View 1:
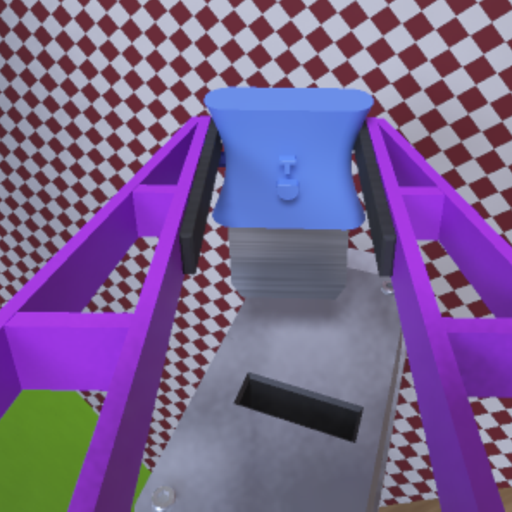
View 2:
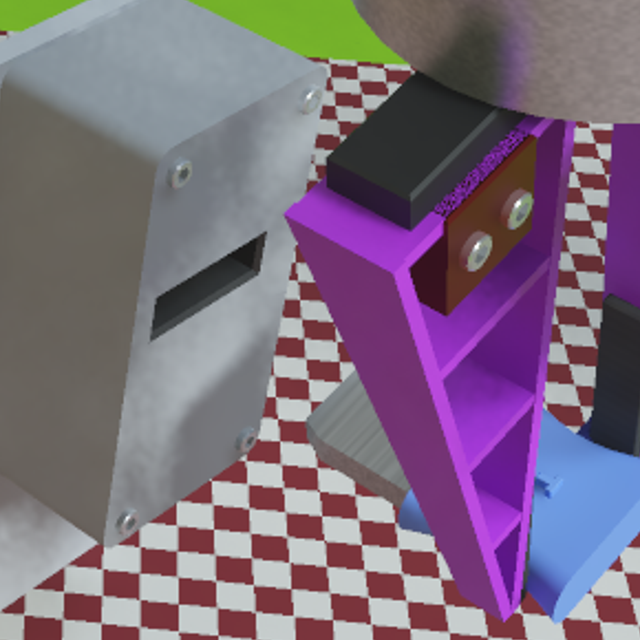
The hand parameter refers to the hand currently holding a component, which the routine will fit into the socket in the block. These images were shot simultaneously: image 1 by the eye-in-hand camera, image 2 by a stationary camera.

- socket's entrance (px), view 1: [298, 405]
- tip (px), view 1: [288, 290]
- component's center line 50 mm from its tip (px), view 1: [288, 104]
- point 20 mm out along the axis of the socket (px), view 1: [299, 346]
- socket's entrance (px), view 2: [209, 285]
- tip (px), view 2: [346, 386]
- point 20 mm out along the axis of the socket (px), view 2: [301, 339]
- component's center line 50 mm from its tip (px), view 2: [608, 539]
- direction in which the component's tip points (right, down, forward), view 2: [-0.69, -0.43, 0.58]
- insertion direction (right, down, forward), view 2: [-0.68, -0.44, 0.58]
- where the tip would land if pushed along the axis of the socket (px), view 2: [222, 313]
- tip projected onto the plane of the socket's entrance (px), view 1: [288, 369]
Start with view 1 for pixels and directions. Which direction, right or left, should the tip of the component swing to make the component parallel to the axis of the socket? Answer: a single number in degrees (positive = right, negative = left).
-0.4
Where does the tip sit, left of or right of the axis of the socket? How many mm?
left, 3 mm
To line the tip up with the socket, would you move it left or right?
right
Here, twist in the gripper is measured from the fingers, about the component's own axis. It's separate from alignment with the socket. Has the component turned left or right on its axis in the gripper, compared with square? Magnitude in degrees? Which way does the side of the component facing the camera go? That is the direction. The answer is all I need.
left, 1.7 deg
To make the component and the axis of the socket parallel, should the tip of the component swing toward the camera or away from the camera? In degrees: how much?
0.0 deg
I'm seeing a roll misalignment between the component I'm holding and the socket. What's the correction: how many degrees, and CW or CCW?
16.5° CW
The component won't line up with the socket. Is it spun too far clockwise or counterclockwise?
It's spun 16.5° too far counterclockwise.
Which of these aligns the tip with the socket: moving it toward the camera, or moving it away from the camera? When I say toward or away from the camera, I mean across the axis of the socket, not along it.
toward
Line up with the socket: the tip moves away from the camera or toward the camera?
toward
